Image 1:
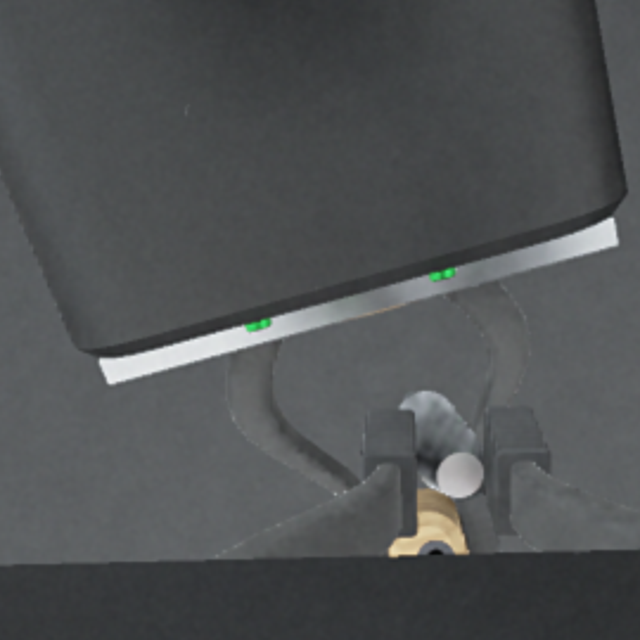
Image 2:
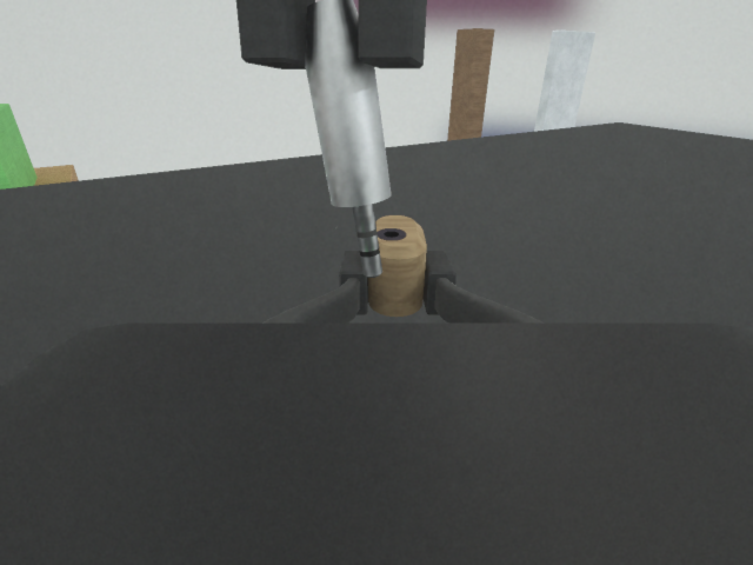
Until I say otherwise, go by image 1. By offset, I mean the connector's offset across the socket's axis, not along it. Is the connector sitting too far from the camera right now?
No

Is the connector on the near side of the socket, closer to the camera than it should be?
Yes

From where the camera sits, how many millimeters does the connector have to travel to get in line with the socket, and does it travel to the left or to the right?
4.4 mm, to the right

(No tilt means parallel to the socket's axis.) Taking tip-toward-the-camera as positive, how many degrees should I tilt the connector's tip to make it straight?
-5 degrees

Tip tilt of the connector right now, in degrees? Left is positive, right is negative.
+10°
